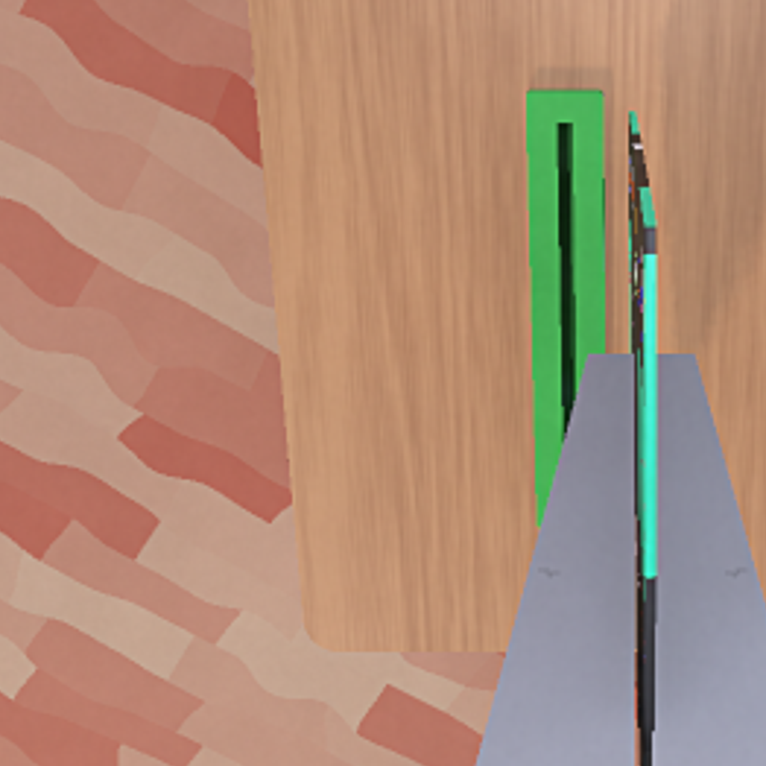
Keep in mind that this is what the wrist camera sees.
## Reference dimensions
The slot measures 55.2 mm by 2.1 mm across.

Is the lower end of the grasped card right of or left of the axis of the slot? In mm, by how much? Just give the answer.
Right, 8.7 mm

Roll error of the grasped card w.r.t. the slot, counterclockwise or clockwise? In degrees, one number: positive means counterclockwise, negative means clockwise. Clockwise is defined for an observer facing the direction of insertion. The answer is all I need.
0

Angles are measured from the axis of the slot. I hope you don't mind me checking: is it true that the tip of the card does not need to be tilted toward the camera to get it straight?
No

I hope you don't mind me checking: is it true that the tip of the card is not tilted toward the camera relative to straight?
Yes

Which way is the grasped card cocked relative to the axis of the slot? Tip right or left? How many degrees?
Left, 1 degree

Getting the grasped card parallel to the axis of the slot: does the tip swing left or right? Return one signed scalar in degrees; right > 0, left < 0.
1

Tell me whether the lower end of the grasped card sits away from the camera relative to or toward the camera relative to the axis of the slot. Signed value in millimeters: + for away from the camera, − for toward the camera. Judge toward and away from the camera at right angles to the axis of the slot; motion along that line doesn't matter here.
-3.5

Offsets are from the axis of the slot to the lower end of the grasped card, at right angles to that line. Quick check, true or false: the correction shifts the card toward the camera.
False

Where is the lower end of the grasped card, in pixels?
(632, 316)

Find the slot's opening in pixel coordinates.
(568, 321)

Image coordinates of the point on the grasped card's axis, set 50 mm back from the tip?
(640, 431)

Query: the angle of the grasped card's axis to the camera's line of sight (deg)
13 degrees

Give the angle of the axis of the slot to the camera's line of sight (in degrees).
18 degrees

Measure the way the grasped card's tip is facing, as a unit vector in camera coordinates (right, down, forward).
[-0.02, -0.27, 0.96]

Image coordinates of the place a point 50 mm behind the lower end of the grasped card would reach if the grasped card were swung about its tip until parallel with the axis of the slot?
(632, 469)

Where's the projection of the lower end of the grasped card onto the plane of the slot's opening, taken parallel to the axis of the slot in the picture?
(632, 302)
